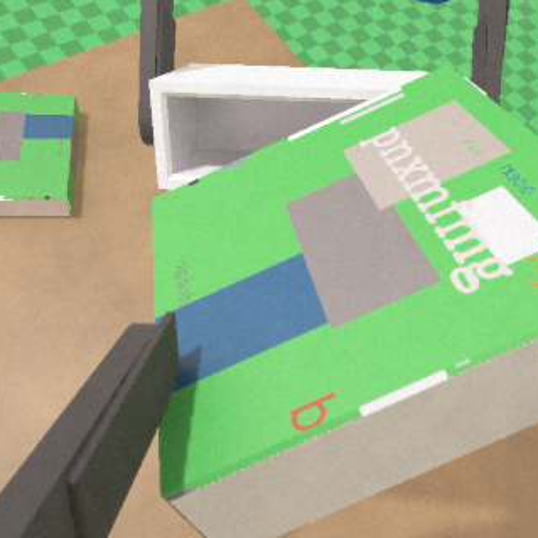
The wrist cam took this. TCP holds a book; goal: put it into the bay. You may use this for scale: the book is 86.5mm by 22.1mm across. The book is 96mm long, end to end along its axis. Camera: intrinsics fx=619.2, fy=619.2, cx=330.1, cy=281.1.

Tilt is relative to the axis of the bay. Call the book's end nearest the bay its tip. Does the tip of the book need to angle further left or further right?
Further right

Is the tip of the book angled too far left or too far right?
Too far left

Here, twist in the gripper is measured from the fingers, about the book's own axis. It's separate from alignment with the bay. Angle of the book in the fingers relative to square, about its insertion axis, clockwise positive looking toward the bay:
-21°

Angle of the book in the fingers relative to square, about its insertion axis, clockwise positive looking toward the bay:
-21°

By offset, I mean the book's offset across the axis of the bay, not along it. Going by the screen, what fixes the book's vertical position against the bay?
Bring it higher

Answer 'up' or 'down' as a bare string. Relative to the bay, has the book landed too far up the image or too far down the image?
down

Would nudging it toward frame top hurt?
No

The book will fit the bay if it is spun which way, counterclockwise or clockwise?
clockwise

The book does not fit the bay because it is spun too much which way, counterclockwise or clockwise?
counterclockwise

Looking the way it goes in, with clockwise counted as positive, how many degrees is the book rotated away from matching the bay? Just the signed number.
-23

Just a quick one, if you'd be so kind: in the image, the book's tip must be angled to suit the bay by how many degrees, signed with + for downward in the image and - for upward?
+12°

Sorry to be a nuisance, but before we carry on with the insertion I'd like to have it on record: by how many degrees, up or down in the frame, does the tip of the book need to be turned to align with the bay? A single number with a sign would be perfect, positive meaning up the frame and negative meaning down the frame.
-12°

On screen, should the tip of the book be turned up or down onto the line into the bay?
down
